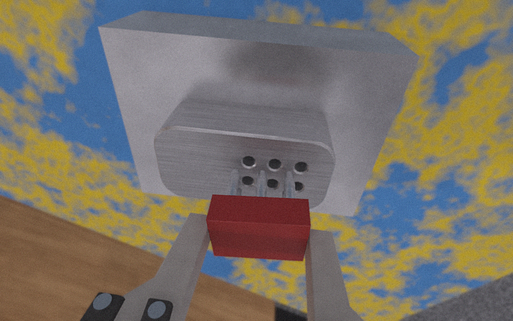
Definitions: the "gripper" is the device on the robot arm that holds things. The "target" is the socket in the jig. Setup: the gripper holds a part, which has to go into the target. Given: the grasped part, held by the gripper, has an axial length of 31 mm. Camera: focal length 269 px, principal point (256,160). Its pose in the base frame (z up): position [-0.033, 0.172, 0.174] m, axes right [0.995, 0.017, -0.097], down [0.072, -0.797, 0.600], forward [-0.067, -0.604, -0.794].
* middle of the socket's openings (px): (273,175)
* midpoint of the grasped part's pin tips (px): (262,183)
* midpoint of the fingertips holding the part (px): (258,231)
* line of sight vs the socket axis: 40.1 degrees
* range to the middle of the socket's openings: 12.7 cm
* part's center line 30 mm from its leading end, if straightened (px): (256,236)
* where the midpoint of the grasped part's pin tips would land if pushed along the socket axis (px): (262,178)
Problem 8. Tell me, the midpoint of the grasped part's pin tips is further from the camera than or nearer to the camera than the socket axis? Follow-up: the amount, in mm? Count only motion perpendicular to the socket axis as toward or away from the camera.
further, 2.7 mm
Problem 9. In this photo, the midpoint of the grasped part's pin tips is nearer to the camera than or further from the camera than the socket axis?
further
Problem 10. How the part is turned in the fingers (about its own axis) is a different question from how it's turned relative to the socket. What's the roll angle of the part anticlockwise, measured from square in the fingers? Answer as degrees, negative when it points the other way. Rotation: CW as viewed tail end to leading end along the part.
3.4
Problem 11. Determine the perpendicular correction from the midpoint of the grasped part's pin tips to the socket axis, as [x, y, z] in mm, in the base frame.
[4.9, 2.5, 0.0]
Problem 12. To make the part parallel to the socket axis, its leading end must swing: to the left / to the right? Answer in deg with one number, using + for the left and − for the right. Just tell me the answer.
-1.8
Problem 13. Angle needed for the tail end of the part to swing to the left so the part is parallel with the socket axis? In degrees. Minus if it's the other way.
1.8
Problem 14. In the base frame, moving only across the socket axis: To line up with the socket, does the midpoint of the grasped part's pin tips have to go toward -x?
no
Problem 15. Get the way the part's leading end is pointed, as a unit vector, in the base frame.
[-0.03, 0.08, -1.00]
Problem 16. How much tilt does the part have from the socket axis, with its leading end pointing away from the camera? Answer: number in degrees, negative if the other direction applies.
-4.8
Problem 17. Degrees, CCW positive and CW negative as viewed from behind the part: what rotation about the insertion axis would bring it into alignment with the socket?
-3.6°
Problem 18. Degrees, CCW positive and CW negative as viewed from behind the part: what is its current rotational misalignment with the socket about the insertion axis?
3.6°
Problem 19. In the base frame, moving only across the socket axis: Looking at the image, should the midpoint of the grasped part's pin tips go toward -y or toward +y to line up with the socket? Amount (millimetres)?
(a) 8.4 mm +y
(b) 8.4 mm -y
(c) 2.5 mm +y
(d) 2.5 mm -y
c
